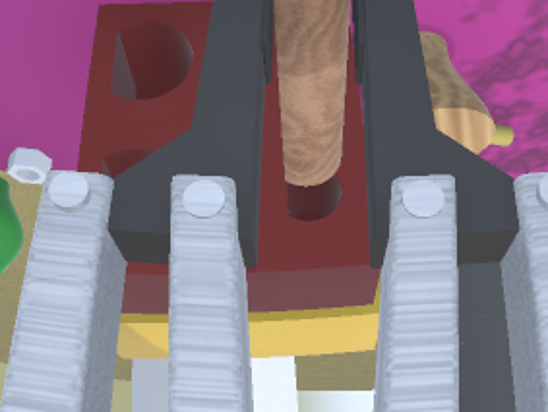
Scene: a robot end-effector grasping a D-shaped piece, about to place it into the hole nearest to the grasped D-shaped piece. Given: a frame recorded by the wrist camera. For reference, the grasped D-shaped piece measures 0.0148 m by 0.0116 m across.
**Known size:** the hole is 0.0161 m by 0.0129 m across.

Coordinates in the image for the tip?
x=305, y=155
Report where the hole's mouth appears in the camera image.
x=308, y=190
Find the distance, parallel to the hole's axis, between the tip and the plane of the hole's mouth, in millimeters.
27 mm
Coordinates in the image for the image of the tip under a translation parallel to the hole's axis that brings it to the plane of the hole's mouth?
x=307, y=207
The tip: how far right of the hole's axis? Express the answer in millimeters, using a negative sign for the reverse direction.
0
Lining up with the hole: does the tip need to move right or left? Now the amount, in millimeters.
0 mm
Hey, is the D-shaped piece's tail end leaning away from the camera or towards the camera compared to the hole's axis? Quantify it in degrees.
towards, 0.3 degrees
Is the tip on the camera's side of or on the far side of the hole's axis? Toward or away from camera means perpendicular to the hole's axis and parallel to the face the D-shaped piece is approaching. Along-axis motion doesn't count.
camera's side
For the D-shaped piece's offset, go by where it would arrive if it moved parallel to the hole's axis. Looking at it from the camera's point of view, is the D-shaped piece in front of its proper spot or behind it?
front
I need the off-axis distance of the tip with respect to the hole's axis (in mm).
5 mm
